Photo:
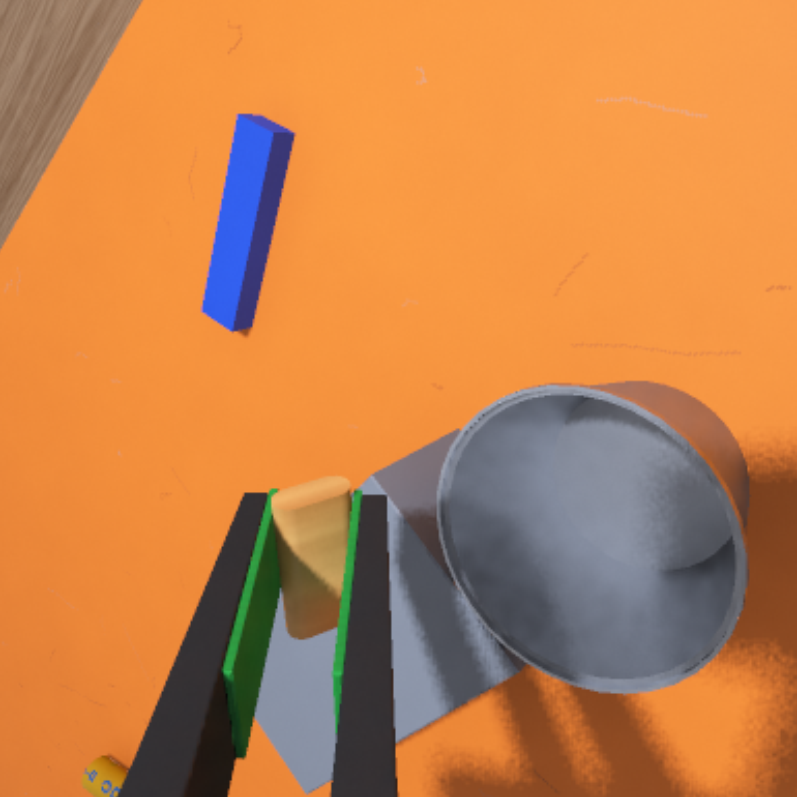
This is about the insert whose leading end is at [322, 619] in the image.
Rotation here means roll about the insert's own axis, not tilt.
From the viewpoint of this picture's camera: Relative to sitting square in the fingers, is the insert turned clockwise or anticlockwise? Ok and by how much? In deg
Anticlockwise, 28.9°
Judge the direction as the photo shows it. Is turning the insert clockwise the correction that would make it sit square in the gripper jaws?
Yes
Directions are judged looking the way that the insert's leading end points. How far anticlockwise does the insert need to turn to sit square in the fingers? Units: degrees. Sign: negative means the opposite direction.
-28.9
